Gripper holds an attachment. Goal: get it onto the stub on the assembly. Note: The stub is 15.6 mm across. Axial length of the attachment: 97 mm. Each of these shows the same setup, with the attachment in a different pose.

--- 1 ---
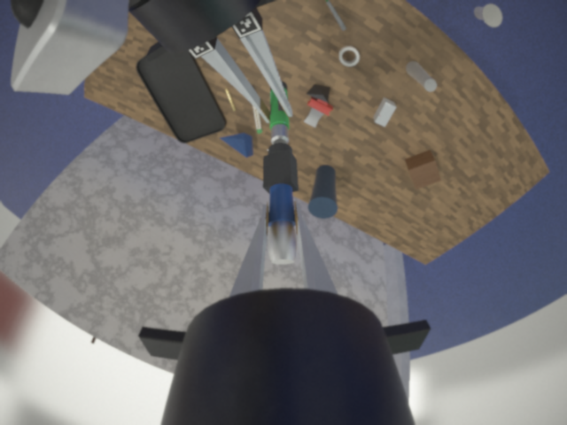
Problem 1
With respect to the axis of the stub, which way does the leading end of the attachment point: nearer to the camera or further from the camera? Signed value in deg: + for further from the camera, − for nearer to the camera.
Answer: 0.0
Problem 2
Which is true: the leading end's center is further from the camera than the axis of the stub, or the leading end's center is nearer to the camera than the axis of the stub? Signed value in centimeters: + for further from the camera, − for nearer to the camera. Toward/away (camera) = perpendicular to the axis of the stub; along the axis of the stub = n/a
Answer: 0.00
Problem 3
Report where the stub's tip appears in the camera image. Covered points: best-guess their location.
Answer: (279, 142)
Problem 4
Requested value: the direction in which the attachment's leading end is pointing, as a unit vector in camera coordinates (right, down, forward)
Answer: [-0.02, -0.92, 0.40]

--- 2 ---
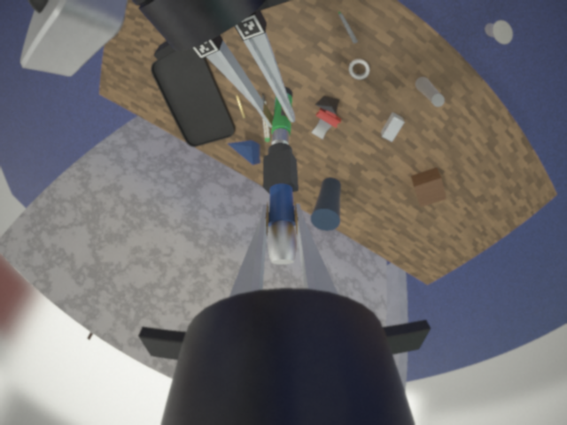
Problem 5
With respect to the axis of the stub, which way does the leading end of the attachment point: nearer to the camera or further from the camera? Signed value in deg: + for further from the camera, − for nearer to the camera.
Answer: -2.8
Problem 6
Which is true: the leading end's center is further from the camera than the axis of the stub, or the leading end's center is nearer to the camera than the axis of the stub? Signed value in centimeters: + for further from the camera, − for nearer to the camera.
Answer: -0.32
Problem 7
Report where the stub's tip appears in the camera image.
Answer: (279, 146)
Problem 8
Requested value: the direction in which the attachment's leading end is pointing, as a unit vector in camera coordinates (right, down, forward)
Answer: [-0.02, -0.92, 0.40]

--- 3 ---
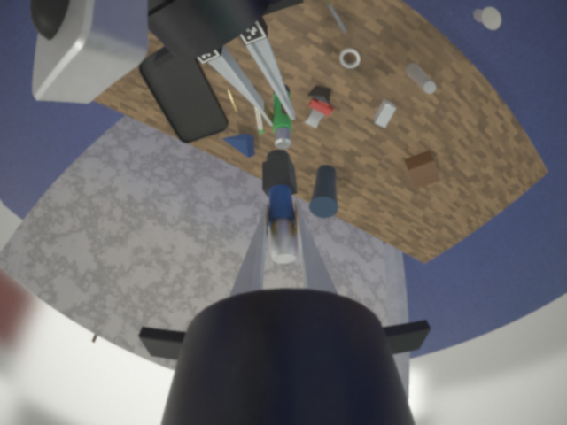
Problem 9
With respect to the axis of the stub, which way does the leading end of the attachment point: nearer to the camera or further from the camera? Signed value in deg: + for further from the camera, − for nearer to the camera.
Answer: 10.2
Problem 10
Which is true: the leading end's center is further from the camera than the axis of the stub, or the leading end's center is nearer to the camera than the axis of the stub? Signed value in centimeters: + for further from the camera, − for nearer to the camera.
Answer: 0.24
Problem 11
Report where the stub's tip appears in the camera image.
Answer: (283, 145)
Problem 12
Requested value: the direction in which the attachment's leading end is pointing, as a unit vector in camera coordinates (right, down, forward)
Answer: [-0.06, -0.83, 0.55]

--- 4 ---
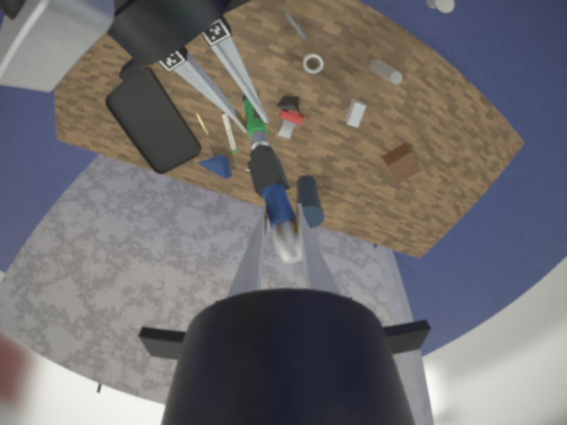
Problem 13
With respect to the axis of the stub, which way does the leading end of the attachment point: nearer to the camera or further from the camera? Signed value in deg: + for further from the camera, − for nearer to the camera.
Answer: -3.9
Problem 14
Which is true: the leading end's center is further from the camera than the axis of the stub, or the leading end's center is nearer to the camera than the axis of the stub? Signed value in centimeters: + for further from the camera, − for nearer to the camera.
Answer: 0.00
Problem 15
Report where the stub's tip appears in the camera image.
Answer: (260, 149)
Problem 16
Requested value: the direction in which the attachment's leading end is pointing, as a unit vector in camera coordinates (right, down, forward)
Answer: [-0.28, -0.87, 0.40]

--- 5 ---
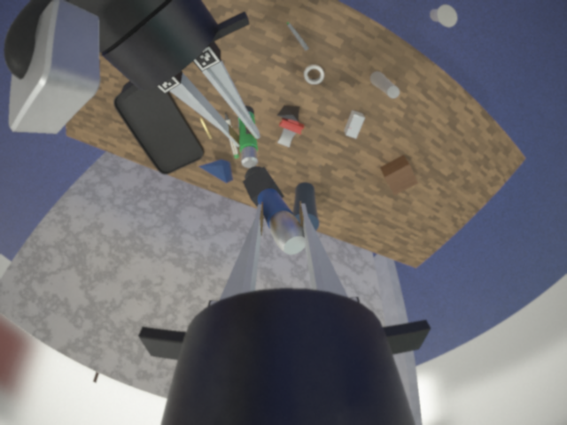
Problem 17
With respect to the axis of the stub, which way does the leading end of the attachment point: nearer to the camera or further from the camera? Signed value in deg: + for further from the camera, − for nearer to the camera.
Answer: 23.3
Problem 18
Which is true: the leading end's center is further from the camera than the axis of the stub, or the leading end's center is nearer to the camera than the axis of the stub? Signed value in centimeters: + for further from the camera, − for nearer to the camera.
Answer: 0.41
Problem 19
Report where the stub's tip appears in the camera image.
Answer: (249, 164)
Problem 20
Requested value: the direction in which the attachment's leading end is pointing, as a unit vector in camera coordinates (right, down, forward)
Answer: [-0.35, -0.57, 0.74]

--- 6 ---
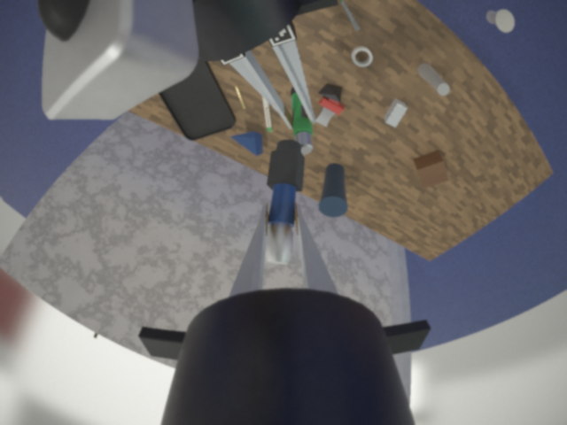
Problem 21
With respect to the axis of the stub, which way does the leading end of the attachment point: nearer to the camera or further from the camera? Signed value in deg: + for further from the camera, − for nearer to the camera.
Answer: -4.1
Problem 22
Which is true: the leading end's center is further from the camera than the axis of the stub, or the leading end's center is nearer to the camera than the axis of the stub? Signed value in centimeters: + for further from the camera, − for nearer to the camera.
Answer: -1.09
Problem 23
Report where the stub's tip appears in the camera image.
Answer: (304, 150)
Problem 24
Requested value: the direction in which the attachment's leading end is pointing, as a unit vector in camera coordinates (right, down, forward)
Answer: [0.10, -0.95, 0.29]

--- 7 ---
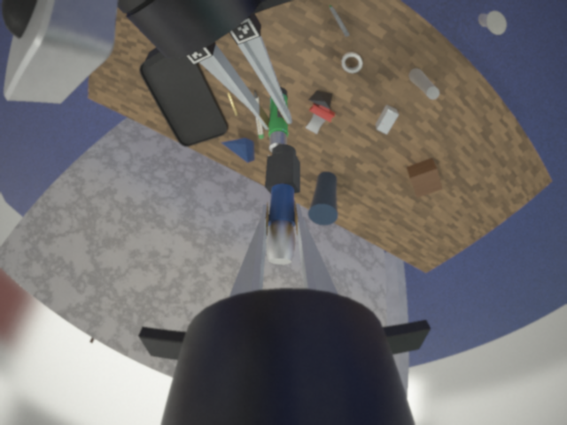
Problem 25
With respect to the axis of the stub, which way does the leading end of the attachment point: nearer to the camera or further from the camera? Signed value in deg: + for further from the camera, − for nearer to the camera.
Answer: 1.4
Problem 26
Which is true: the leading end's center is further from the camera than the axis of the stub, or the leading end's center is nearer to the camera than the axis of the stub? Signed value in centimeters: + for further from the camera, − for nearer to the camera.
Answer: -0.01
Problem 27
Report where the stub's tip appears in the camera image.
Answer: (278, 150)
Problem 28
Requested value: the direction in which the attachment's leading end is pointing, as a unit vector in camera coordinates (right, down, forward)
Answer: [0.03, -0.90, 0.44]
